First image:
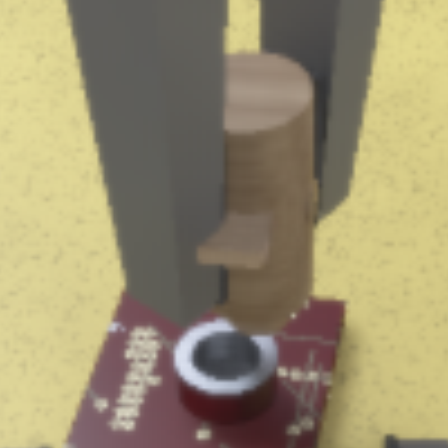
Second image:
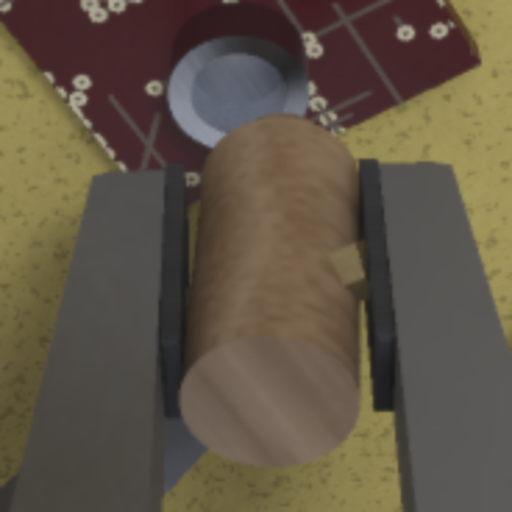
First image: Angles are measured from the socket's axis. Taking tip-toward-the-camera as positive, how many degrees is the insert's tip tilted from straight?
-2 degrees

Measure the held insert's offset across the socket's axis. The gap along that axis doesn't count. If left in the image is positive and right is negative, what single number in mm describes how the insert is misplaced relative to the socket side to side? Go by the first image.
-5 mm

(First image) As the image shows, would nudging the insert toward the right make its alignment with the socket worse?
Yes

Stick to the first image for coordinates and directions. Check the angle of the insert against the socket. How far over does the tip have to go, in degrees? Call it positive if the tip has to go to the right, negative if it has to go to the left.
-2°

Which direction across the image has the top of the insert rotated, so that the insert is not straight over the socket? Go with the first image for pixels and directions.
Left

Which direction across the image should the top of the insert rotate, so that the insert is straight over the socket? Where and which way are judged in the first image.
Right

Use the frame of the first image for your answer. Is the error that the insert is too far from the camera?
Yes

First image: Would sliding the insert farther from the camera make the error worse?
Yes
